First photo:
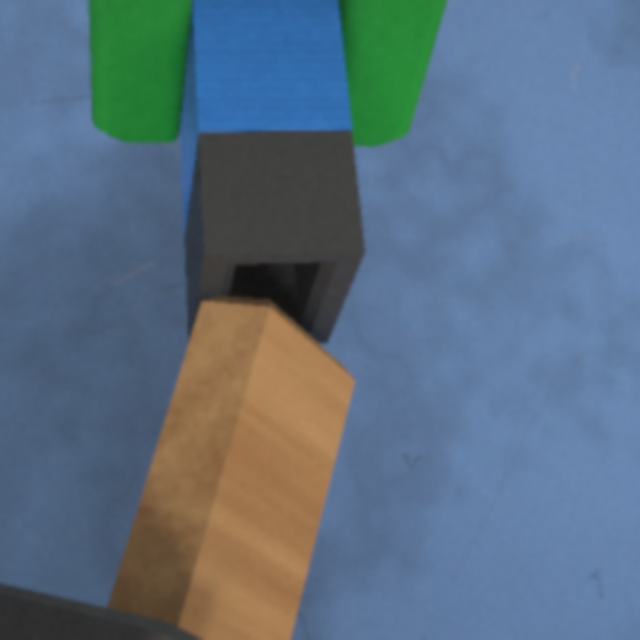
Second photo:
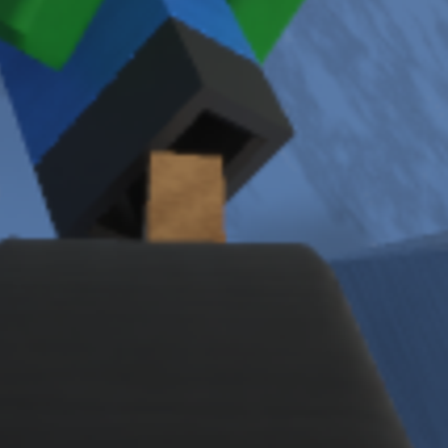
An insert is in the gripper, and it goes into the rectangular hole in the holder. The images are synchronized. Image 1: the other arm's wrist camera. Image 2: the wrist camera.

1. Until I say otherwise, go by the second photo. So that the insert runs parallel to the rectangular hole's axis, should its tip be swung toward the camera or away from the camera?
Toward
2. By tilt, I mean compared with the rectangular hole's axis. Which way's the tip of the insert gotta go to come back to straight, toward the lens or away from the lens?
Toward
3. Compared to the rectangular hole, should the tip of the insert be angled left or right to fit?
Left.
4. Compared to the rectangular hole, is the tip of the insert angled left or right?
Right.
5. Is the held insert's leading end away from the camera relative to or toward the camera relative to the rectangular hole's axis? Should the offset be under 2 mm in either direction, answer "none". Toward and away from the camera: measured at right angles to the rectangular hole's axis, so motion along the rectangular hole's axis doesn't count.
none
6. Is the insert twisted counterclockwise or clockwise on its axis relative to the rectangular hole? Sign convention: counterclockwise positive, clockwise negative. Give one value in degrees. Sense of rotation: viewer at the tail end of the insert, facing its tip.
35
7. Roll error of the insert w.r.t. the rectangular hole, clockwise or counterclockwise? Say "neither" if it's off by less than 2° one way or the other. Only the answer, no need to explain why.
Counterclockwise
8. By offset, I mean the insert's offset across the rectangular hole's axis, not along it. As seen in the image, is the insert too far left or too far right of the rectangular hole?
Too far left
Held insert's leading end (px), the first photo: [283, 331]
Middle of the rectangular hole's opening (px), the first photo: [270, 303]
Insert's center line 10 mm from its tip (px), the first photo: [238, 494]
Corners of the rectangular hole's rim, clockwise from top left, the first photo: [237, 268], [325, 266], [300, 334], [222, 336]
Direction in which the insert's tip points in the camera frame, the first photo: [0.28, -0.83, 0.48]
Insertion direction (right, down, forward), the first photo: [-0.06, -0.84, 0.53]
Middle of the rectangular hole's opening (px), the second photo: [176, 187]
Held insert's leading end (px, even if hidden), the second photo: [178, 217]
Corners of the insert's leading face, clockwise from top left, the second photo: [160, 155], [210, 159], [195, 275], [147, 271]
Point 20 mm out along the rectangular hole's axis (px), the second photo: [271, 407]
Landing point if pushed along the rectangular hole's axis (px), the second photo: [172, 203]
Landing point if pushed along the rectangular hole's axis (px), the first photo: [282, 310]
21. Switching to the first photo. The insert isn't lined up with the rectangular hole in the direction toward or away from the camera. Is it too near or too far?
Too far
